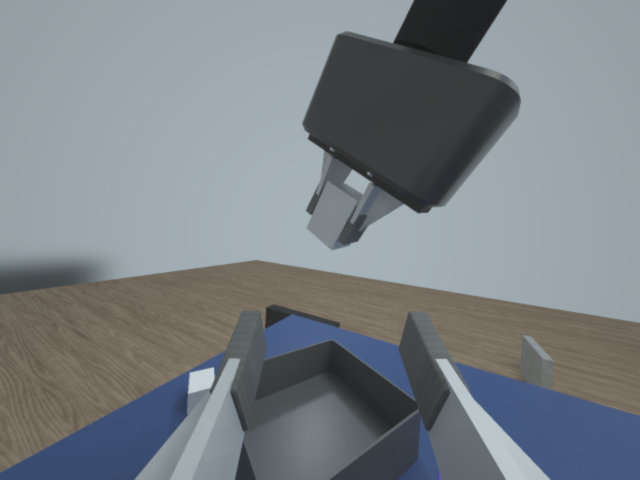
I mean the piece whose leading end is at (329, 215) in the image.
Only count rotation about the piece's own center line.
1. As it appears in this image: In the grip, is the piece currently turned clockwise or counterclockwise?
counterclockwise
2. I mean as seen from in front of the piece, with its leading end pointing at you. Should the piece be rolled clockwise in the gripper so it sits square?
yes
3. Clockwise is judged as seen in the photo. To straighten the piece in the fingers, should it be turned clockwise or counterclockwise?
clockwise
